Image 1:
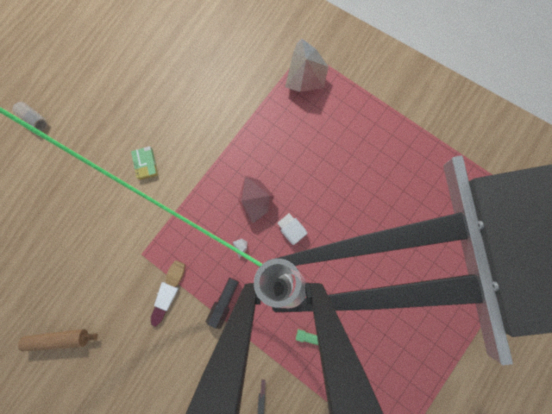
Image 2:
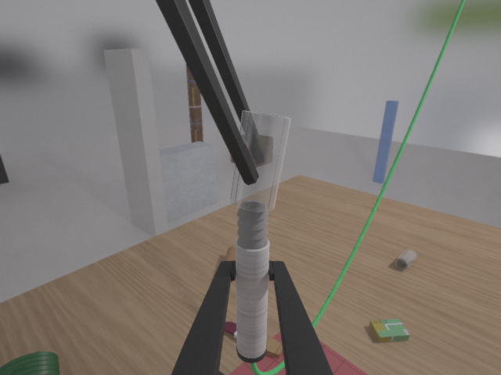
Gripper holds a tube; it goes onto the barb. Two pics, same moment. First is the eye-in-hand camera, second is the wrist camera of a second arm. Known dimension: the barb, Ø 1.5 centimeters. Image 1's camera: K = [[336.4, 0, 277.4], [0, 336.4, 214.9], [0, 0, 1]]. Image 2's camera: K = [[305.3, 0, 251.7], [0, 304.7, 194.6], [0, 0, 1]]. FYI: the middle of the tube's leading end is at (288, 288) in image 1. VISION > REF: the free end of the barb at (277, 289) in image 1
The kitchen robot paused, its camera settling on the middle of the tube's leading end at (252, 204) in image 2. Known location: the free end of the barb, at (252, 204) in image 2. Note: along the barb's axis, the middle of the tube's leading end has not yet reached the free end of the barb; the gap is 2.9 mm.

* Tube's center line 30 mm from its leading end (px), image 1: (280, 284)
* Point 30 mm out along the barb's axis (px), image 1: (274, 293)
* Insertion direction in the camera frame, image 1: [0.04, 0.14, 0.99]
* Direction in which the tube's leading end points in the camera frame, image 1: [0.14, 0.27, 0.95]
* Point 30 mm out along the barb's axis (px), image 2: (253, 140)
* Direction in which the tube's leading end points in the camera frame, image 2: [-0.15, 0.95, 0.29]
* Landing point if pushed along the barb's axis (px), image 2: (251, 209)
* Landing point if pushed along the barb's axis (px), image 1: (288, 288)
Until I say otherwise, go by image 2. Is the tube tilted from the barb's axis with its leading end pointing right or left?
Left
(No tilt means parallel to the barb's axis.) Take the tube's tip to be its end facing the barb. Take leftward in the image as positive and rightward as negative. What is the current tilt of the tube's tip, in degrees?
8°
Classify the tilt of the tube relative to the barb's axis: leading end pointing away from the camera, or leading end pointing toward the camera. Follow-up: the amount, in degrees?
Toward, 5°
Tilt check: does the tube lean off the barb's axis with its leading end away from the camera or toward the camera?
Toward
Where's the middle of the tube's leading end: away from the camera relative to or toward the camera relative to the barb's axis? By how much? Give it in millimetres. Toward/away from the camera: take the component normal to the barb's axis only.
Toward, 5.9 mm
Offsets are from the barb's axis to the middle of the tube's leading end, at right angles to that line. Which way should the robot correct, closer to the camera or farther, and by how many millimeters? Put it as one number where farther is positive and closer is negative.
+5.9 mm
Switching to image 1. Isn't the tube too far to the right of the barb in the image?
Yes
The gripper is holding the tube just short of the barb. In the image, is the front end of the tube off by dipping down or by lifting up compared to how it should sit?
down
